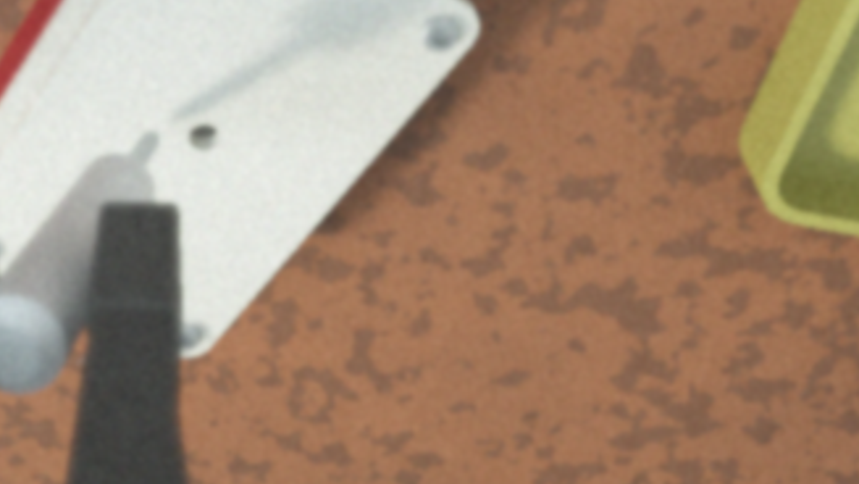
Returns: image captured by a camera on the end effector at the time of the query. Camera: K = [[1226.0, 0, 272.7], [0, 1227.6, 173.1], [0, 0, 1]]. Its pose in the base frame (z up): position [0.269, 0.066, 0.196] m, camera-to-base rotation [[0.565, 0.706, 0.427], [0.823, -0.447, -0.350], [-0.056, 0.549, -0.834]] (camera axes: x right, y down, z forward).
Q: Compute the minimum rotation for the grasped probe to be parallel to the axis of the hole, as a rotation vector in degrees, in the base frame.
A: [4, 22, -2]

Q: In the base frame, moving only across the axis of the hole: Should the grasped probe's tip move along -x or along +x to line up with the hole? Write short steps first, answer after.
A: Move right ≈ 7.4 mm, along [0.58, 0.80, -0.13]
Move to the far side ≈ 2.6 mm, along [0.80, -0.60, -0.08]
x: 7.4 × 0.58 + 2.6 × 0.8 = 6.4 mm
=> +x

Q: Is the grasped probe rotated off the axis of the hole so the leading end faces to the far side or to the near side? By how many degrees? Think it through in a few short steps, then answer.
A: Leading end at (156, 131)
50 mm back along its center line: (76, 251)
If it were straight, that would be at (153, 374)
The difference has a component of 102.0 px to the near side
At about 6.08 px/mm, that's 102.0 / 6.08 = 16.8 mm
Its back end leans asin(16.8 / 50) = 20° that way, so its leading end points to the far side
=> 20° to the far side

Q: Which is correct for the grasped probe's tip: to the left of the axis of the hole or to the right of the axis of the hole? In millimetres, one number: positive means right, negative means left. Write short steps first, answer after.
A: Leading end at (156, 131), hole at (204, 137)
Gap along the axis ≈ 1.8 mm
Pushed straight in, it lands at (156, 124)
Its miss has a component of 47.7 px left
Scale that way ≈ 6.44 px/mm
Offset = 47.7 / 6.44 = 7.4 mm
=> -7.4

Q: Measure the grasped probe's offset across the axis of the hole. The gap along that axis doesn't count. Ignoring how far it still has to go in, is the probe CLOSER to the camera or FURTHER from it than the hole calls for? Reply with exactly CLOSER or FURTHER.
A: CLOSER

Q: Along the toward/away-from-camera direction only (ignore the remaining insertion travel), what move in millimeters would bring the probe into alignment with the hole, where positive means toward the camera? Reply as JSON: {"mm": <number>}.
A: {"mm": -2.6}

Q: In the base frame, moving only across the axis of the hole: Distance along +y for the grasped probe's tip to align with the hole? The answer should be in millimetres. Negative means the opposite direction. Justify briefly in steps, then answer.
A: Move right ≈ 7.4 mm, along [0.58, 0.80, -0.13]
Move to the far side ≈ 2.6 mm, along [0.80, -0.60, -0.08]
y: 7.4 × 0.8 + 2.6 × -0.6 = 4.4 mm
=> 4.4

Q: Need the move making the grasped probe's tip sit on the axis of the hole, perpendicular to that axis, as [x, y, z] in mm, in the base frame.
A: [6.4, 4.4, -1.1]

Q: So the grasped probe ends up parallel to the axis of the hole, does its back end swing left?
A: no

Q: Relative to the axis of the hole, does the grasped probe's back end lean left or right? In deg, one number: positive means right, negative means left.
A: -10

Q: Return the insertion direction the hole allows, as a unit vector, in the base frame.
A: [-0.14, -0.06, -0.99]
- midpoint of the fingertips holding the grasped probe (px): (50, 258)
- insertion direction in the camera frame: [-0.07, -0.62, 0.78]
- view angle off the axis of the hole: 36°
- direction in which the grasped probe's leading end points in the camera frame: [0.09, -0.31, 0.95]
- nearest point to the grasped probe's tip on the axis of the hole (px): (204, 144)
